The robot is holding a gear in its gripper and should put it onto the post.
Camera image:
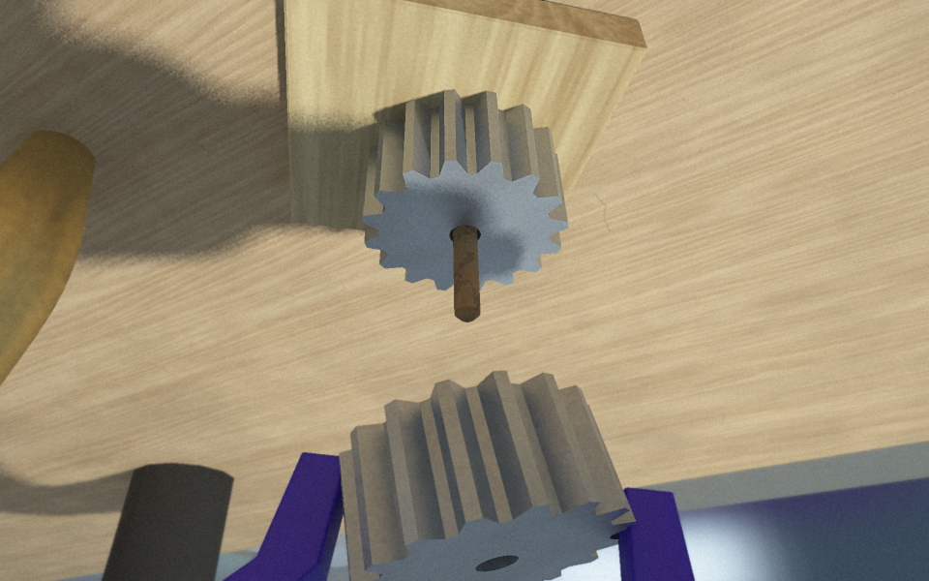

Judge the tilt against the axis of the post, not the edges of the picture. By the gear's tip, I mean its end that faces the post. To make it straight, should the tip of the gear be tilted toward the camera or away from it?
The tip should be tilted 6° toward the camera.
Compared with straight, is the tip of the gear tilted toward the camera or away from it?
The tip is tilted 6° away from the camera.
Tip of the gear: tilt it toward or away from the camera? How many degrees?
Toward, 6°
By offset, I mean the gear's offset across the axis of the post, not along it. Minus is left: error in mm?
-0.8 mm
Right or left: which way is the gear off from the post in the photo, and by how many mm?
Left, 0.8 mm
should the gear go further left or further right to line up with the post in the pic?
further right
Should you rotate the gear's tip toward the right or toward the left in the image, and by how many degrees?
Toward the right, 11°
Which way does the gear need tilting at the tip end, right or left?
Right
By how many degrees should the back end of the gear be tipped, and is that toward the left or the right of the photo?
11°, toward the left.
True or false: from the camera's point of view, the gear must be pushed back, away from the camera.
False
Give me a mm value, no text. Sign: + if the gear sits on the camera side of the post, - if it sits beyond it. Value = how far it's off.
-1.1
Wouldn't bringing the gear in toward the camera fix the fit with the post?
Yes
